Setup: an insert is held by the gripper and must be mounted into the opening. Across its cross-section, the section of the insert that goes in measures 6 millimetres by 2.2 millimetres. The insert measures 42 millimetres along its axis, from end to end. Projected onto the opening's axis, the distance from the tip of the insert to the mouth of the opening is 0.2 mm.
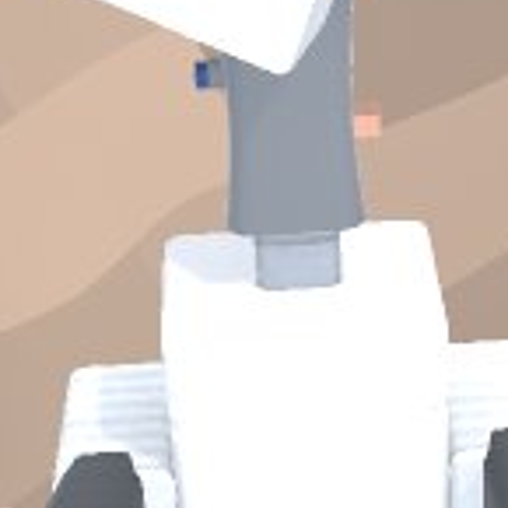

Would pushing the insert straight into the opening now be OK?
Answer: Yes. It's lined up and straight, so slide it straight in.
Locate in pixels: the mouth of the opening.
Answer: [298, 280]
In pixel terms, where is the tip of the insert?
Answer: [299, 278]
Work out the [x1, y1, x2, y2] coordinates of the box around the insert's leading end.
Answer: [257, 268, 341, 288]
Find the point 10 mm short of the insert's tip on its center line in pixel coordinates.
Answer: [292, 153]
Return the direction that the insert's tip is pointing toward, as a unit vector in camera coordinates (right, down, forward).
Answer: [0.09, 0.84, 0.54]
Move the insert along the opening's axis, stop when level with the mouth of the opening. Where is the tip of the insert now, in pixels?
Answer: [299, 280]
